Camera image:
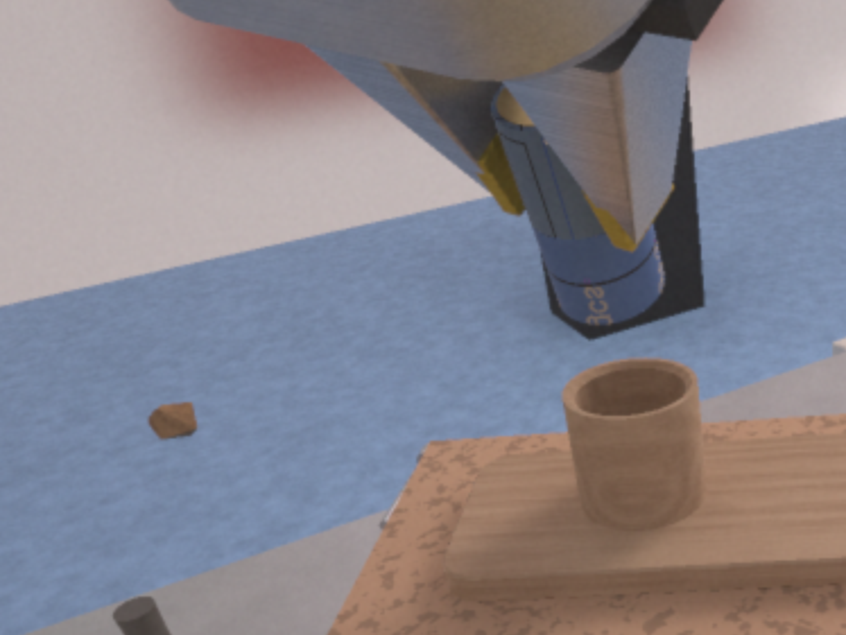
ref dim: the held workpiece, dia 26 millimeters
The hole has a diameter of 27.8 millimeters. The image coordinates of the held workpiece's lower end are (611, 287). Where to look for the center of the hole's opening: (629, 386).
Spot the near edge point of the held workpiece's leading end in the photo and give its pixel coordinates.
(618, 323)
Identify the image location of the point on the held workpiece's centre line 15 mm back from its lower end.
(596, 236)
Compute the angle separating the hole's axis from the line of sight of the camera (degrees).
64
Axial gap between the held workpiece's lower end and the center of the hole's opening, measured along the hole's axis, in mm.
23.8 mm
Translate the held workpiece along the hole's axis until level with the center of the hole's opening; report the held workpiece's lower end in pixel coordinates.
(623, 377)
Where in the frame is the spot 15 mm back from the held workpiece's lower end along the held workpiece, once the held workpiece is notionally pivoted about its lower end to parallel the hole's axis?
(602, 225)
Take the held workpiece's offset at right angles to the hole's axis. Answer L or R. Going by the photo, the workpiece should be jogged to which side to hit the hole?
R
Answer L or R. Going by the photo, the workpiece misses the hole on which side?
L
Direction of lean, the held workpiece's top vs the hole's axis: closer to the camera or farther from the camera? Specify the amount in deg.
20° closer
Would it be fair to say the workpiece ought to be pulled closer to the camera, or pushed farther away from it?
pulled
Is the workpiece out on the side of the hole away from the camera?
Yes
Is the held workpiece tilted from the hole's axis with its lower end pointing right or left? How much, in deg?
7° right
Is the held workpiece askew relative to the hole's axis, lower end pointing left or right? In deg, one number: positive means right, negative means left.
7
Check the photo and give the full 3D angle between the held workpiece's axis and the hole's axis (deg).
21
